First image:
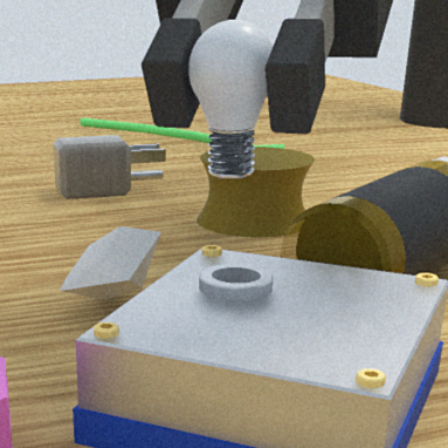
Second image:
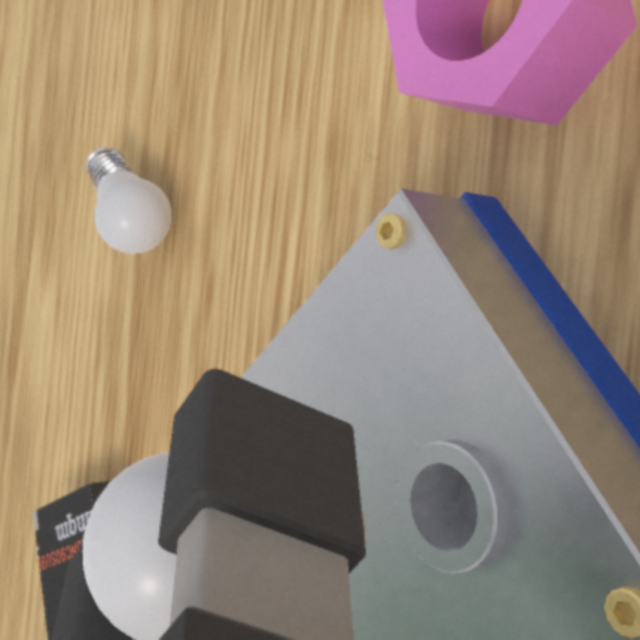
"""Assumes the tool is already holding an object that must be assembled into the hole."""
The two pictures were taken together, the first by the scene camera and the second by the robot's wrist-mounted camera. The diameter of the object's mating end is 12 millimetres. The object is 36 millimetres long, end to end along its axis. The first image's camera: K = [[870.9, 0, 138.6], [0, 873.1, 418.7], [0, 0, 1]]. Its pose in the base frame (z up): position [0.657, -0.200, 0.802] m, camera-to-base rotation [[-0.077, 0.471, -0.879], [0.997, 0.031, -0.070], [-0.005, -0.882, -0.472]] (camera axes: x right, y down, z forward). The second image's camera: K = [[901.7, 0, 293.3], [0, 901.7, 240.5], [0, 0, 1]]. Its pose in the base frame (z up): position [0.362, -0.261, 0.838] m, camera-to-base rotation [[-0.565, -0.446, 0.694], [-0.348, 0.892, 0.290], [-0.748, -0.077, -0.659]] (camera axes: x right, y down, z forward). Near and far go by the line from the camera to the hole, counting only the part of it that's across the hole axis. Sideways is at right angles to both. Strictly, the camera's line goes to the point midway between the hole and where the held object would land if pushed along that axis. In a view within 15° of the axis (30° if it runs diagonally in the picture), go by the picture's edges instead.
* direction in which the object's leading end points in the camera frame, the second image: [0.76, 0.13, 0.63]
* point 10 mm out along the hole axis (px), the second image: (400, 514)
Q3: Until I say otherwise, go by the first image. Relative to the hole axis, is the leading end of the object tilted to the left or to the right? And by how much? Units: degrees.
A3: right, 1.6°
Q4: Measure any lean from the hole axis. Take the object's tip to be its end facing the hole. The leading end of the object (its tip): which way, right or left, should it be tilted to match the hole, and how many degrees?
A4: Left, 1.6°
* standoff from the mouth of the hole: 27 mm
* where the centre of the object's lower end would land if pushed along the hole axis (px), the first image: (226, 271)
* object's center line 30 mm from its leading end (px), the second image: (144, 549)
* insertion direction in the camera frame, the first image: [0.01, 0.88, 0.47]
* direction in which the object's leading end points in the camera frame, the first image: [0.04, 0.86, 0.51]
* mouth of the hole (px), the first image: (236, 275)
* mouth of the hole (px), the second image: (442, 506)
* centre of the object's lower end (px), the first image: (231, 172)
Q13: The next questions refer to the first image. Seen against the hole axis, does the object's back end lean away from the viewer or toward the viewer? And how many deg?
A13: toward, 2.8°
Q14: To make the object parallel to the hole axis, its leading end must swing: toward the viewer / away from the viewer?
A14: toward
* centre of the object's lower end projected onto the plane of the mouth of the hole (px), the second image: (461, 505)
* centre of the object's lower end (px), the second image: (337, 529)
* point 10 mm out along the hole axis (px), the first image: (237, 239)
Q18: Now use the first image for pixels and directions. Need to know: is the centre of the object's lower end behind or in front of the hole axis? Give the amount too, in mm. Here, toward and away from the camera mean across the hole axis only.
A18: behind, 3 mm
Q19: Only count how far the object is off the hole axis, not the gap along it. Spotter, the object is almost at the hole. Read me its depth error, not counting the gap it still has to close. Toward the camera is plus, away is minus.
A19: -3 mm
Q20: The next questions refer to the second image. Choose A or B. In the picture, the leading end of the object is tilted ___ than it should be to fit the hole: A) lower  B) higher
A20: A
